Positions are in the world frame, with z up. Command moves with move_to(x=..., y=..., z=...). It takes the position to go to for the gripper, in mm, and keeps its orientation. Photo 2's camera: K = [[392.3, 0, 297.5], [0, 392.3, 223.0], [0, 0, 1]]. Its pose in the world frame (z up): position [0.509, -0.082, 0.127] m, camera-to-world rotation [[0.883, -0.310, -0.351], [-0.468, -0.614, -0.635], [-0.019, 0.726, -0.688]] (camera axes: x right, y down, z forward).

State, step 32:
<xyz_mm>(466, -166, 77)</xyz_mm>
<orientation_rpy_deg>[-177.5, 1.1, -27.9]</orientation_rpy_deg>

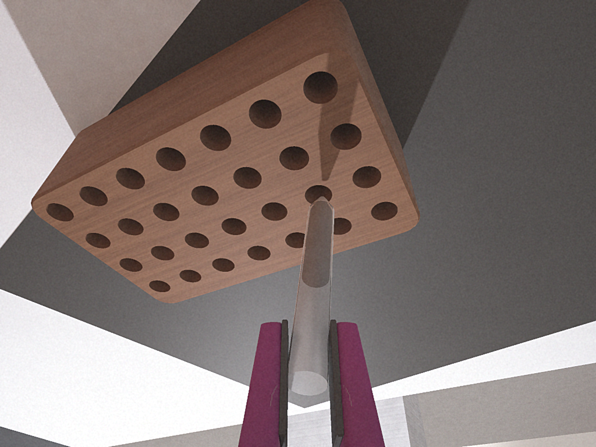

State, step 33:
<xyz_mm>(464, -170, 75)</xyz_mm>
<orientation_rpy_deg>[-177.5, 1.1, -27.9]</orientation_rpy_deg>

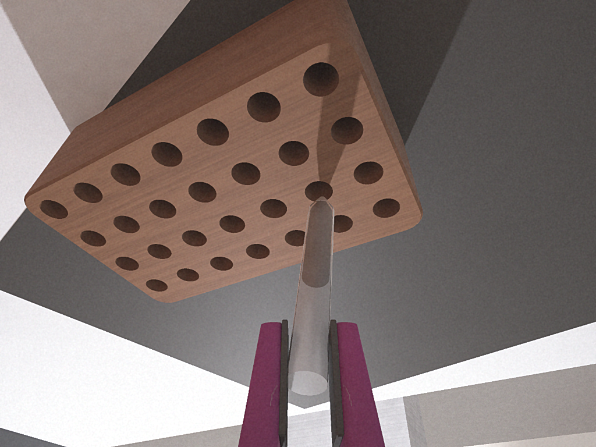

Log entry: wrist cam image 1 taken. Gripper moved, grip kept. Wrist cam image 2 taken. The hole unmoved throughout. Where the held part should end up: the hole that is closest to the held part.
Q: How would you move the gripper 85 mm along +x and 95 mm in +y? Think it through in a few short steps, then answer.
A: Now at (464, -170, 75)
Move by (85, 95, 0)
x: 464 + 85 = 549
y: -170 + 95 = -75
z: 75 + 0 = 75
Answer: move_to(x=549, y=-75, z=75)
